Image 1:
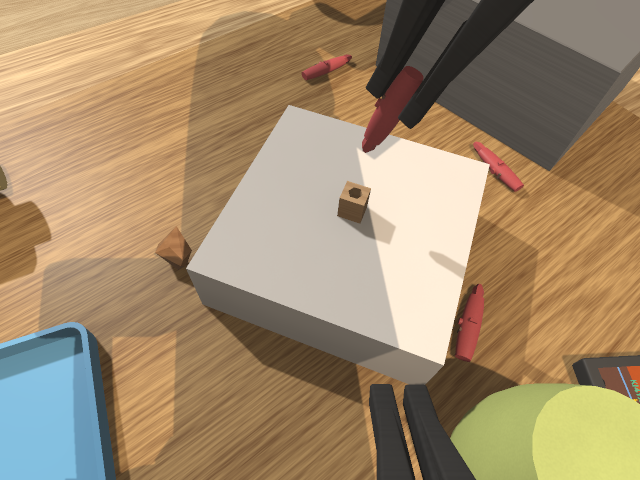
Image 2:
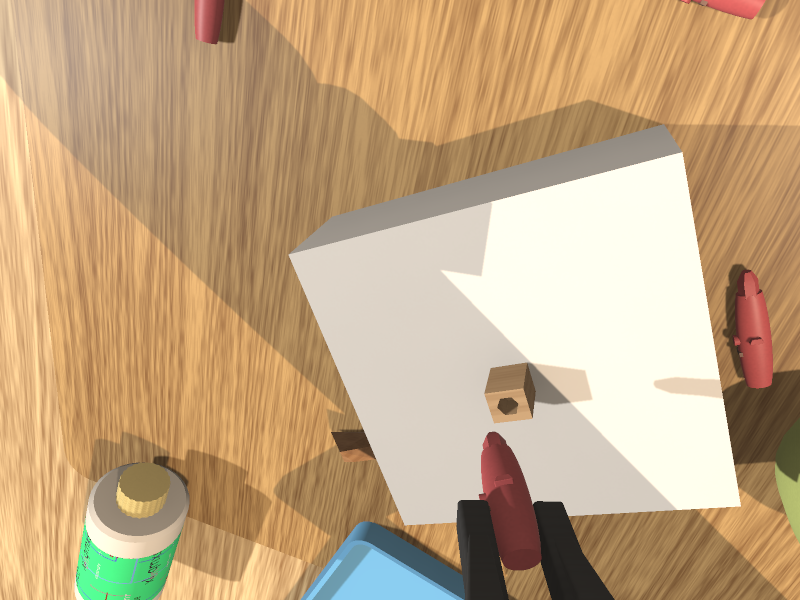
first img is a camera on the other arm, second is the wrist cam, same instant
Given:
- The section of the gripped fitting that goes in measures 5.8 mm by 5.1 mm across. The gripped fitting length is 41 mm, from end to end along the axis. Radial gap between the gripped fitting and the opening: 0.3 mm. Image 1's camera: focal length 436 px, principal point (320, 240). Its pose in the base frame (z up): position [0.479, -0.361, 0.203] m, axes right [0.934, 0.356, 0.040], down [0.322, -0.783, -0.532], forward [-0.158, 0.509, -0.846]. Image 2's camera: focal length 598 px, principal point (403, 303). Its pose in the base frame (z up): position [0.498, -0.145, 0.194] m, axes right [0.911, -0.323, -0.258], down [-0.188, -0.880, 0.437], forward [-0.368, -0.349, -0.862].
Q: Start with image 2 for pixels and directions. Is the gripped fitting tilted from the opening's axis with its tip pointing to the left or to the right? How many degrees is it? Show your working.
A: Tip at (492, 435)
30 mm back along its center line: (511, 517)
If it were straight, that would be at (473, 525)
The difference has a component of 35.8 px to the right
At about 4.95 px/mm, that's 35.8 / 4.95 = 7.2 mm
Its back end leans asin(7.2 / 30) = 14° that way, so its tip points to the left
Final answer: left, 14°
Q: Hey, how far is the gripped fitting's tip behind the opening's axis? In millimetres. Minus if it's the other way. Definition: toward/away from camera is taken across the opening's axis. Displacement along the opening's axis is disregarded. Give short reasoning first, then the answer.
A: Image 2: tip at (492, 435), opening at (508, 406)
Image 1: tip at (365, 150), opening at (355, 193)
Let g be the gap along the axis, d the offset away from image 2's camera, and s the offset to the right in image 2
s ≈ -2.6 mm
In image 2 it looks 8.0 mm out along the axis: 0.59 g + 0.81 d + 0.01 s = 8.0
In image 1 it looks 17.7 mm out along the axis: 0.63 g - 0.64 d - 0.44 s = 17.7
Solving: g = 20.9 mm, d = -5.3 mm
Final answer: -5.3
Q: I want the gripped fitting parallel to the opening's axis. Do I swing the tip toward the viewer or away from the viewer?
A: toward
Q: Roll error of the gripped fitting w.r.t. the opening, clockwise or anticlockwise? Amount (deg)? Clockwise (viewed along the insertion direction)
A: clockwise, 6°
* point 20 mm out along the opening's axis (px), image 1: (360, 162)
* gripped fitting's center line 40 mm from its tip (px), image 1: (411, 76)
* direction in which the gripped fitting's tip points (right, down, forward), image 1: [-0.30, 0.44, 0.85]
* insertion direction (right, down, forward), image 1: [-0.04, 0.53, 0.85]
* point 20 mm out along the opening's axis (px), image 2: (500, 451)
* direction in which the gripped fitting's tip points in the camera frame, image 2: [0.01, -0.35, 0.94]
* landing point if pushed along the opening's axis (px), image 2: (502, 389)
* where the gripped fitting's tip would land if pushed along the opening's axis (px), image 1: (359, 183)
